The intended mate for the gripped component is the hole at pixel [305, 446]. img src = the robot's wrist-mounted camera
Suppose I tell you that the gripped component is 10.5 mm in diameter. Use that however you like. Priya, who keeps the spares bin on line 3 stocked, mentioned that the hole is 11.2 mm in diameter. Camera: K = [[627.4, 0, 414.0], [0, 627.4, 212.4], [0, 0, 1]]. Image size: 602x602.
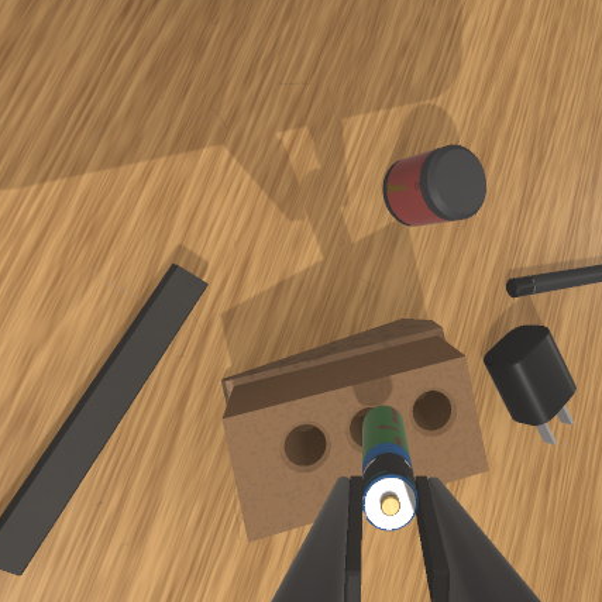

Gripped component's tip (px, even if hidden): (383, 425)
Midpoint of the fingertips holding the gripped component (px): (388, 489)
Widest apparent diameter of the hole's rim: 44 px
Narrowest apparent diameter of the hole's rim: 40 px
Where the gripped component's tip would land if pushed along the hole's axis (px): (377, 412)
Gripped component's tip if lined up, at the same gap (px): (306, 463)
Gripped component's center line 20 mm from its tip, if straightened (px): (396, 453)

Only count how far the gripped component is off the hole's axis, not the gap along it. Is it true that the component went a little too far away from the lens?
No

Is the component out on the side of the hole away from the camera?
No

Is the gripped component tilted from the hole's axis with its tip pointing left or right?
Right

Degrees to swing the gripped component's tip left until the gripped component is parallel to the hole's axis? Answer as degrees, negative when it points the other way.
6
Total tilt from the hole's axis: 7°
